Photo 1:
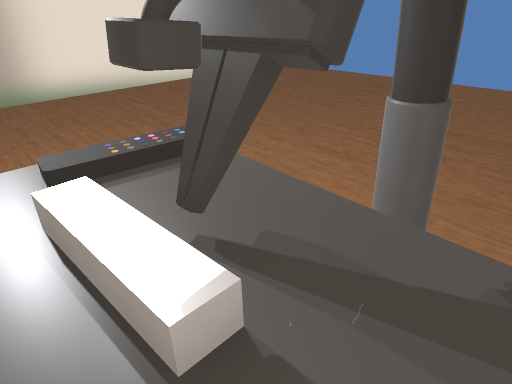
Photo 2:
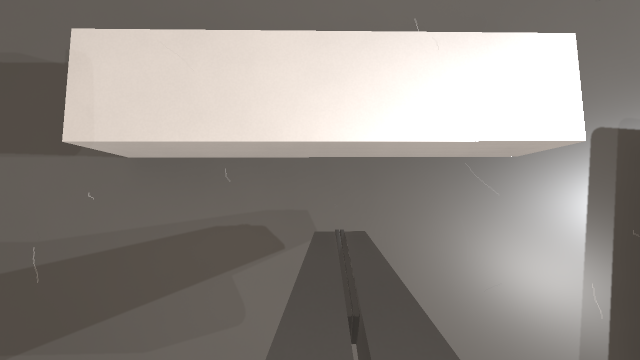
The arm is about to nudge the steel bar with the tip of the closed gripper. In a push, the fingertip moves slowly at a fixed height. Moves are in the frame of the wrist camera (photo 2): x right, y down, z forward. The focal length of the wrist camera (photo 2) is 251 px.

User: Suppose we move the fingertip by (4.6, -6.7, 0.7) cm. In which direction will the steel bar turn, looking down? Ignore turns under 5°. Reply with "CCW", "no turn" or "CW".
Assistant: CCW

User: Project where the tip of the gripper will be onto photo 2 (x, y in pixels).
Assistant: (450, 71)

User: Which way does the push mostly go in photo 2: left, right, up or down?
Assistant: up
